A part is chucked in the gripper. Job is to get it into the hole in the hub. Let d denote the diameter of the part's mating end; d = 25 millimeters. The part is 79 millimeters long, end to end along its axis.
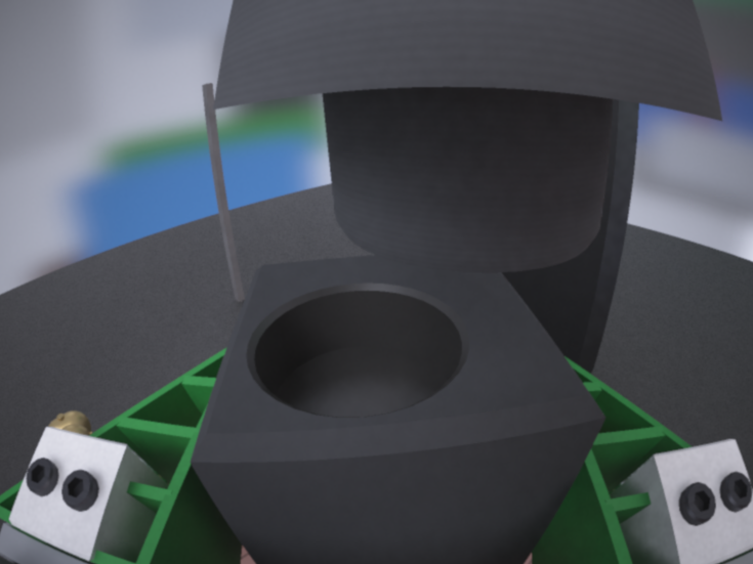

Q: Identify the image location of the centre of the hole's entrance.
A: (356, 335)

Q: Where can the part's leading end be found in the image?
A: (467, 216)

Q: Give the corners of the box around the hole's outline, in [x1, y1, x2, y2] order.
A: [253, 285, 461, 411]

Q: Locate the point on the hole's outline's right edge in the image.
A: (461, 334)

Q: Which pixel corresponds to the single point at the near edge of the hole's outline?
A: (344, 411)

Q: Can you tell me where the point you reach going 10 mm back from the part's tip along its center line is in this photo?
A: (467, 112)

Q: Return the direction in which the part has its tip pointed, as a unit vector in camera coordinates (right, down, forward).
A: [0.07, 0.85, 0.52]

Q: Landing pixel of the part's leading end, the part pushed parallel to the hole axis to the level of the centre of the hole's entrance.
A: (456, 371)

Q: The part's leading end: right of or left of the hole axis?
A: right

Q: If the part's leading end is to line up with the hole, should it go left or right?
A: left

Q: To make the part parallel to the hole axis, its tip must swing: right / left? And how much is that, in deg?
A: 1 degree left

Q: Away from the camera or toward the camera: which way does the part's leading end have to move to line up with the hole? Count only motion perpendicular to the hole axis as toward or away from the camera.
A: away

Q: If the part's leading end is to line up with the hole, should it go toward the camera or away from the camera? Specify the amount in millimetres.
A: 8 mm away

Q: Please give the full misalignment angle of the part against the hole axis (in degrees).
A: 1
